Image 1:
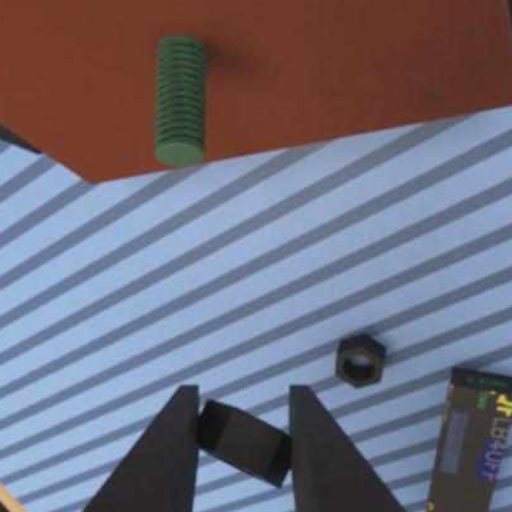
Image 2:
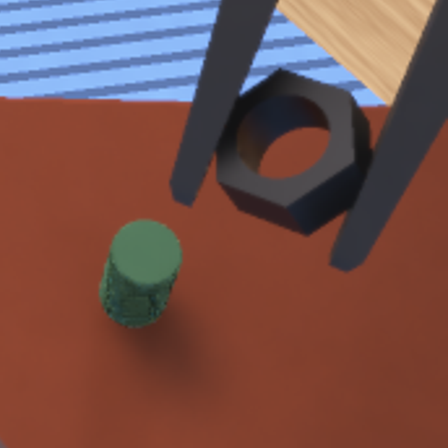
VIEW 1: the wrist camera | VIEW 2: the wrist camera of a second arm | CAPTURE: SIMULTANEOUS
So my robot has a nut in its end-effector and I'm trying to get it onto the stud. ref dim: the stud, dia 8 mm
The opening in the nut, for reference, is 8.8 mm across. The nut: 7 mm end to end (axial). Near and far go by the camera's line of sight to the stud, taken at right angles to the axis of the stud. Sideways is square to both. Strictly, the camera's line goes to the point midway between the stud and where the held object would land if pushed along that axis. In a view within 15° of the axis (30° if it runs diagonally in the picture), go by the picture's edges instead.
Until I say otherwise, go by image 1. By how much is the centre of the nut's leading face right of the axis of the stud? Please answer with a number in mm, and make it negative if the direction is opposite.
11
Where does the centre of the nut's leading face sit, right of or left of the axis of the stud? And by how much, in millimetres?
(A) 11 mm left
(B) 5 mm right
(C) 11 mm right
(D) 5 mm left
C
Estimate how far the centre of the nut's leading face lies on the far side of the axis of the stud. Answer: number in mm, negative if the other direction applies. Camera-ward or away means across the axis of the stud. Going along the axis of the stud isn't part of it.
-2
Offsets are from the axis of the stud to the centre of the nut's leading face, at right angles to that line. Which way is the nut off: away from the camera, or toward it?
toward
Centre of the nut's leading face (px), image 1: [254, 421]
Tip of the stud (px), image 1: [179, 156]
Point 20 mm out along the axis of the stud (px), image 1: [177, 281]
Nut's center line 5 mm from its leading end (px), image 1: [239, 453]
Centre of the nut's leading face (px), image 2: [304, 168]
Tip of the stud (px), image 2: [146, 252]
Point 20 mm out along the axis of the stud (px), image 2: [164, 197]
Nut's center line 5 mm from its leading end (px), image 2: [288, 144]
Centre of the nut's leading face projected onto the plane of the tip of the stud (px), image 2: [249, 285]
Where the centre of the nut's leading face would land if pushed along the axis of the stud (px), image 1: [254, 153]
